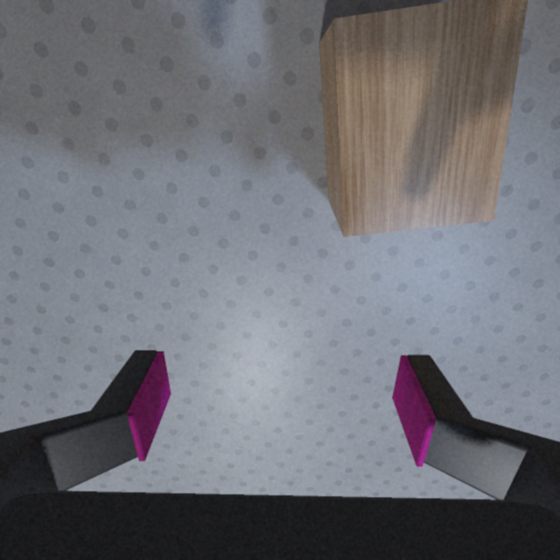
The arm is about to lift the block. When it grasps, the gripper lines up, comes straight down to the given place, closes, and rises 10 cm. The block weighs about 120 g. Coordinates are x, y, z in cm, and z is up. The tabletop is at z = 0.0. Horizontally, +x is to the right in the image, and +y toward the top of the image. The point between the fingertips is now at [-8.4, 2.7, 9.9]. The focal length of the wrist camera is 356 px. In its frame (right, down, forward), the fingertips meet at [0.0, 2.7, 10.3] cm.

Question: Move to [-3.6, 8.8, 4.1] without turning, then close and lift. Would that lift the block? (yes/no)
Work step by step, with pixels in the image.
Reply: Open fingertips: [324, 131] and [509, 133]
Their height above the table: 4.1 cm
Way in: clear.
The fingers overlap it by 1.2 cm from their tips.
Width at the pads: 5.6 cm
Once gripped, the pads press on it about 5° from head-on.
Weight: about 120 g
Center of mass: [400, 125], 0.2 cm horizontally from the middle of where it's gripped
The pads can hold that.
Answer: yes

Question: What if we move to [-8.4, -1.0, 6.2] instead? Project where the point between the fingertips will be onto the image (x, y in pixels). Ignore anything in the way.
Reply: [283, 380]

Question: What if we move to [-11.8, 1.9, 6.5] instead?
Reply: [195, 328]

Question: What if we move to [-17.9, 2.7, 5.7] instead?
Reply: [44, 299]
